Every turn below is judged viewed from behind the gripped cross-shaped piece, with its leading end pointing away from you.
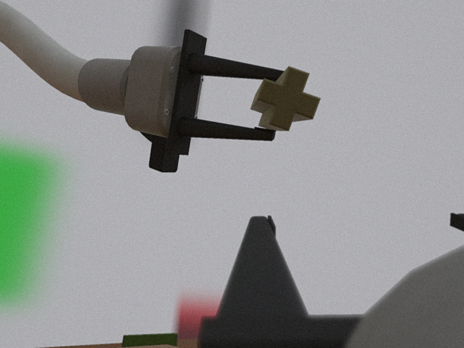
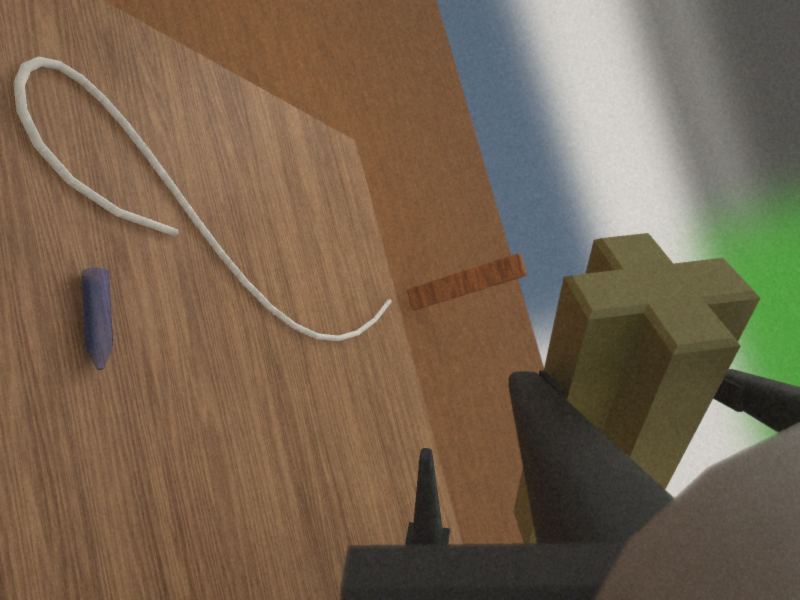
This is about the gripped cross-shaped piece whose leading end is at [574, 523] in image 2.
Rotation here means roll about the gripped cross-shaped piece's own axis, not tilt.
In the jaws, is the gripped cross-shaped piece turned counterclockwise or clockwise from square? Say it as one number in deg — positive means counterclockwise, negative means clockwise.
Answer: 9
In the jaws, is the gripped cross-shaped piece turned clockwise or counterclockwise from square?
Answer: Counterclockwise
